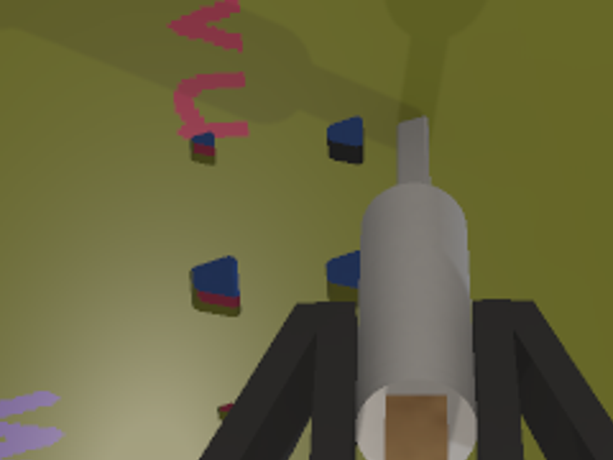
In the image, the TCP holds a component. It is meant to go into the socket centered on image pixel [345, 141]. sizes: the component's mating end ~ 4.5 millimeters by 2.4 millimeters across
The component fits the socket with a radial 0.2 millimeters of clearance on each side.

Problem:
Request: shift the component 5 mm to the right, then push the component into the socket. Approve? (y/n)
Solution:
No. That move goes the wrong way. Tilt the component's tail end 4° to the right, pivoting on its tip. Move the component 5 mm to the left. Then guide it straight in.
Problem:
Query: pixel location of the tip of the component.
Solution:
(412,137)
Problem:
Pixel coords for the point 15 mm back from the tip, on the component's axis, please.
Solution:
(414,285)
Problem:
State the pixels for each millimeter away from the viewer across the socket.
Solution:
10.0
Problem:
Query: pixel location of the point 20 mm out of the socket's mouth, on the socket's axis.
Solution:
(354,342)
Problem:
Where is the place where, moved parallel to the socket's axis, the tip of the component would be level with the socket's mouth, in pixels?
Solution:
(412,135)
